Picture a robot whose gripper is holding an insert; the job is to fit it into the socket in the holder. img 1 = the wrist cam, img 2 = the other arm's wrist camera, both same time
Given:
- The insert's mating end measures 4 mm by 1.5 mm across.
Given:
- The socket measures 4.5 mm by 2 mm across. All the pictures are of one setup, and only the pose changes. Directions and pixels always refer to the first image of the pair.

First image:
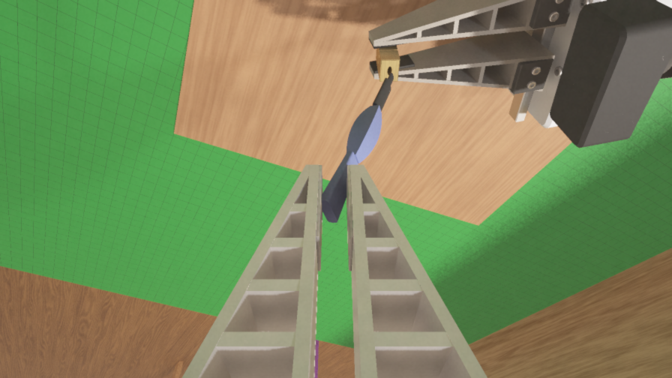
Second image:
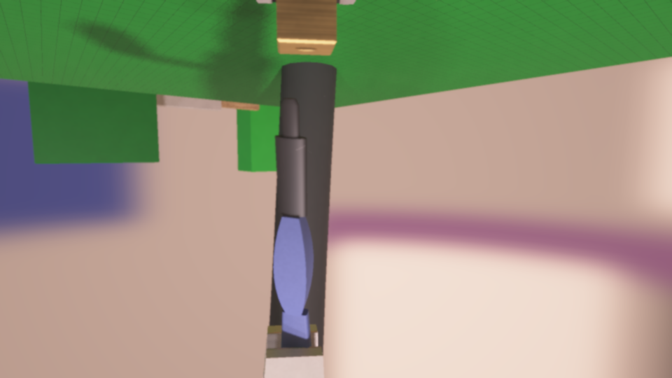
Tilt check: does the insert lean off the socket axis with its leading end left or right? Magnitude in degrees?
19° right

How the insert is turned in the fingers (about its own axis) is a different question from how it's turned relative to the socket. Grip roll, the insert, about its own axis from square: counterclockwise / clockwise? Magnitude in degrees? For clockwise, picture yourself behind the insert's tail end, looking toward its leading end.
20° counterclockwise

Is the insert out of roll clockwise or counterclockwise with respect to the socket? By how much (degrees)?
18° counterclockwise
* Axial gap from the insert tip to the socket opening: 9.7 mm

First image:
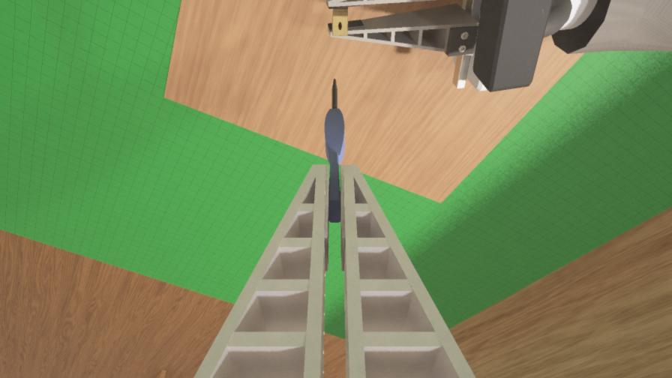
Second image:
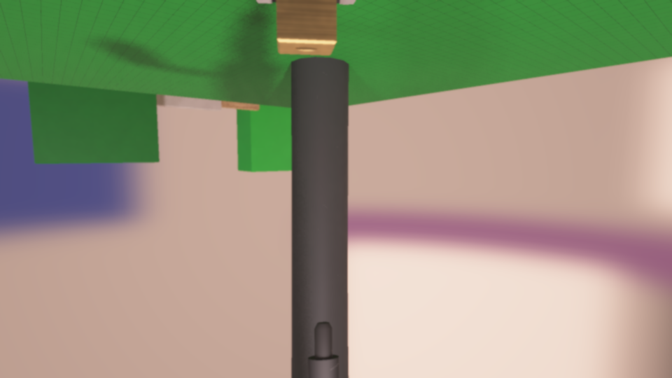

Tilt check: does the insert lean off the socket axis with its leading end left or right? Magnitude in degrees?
1° left

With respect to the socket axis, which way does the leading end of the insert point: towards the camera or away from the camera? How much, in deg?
0°
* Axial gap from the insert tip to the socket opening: 58.0 mm

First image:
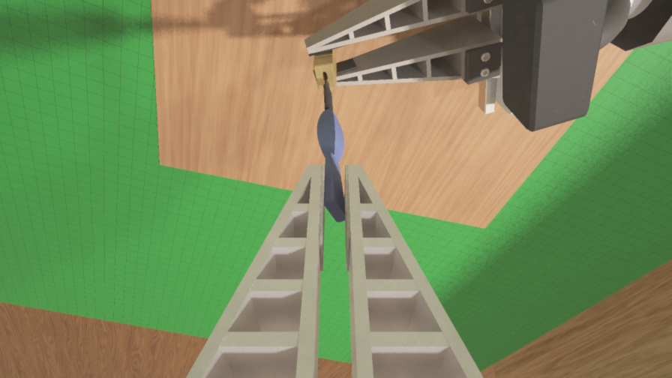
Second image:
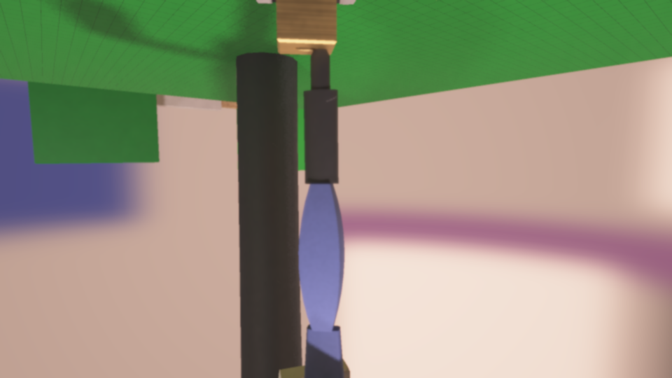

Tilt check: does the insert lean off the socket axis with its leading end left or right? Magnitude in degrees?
3° left

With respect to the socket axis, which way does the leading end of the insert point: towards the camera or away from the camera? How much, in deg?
0°

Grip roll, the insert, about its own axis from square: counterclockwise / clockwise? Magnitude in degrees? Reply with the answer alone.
26° counterclockwise

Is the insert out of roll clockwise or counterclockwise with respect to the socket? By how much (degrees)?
17° counterclockwise
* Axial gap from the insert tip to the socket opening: 0.2 mm

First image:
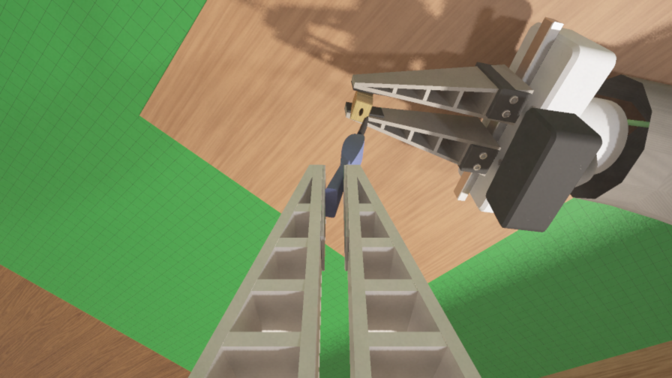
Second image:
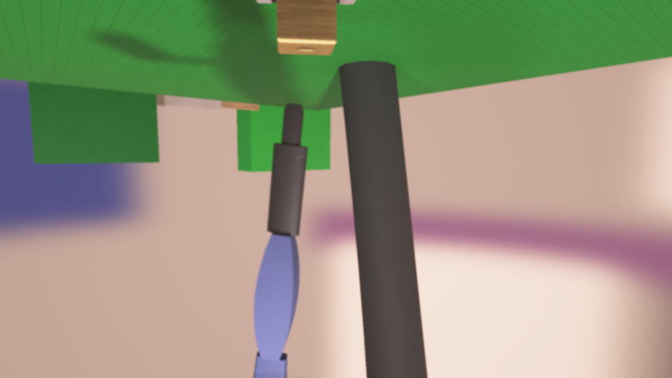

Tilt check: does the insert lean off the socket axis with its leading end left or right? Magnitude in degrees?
7° right

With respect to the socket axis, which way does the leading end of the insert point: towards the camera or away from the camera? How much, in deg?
8° away
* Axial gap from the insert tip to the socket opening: 11.1 mm
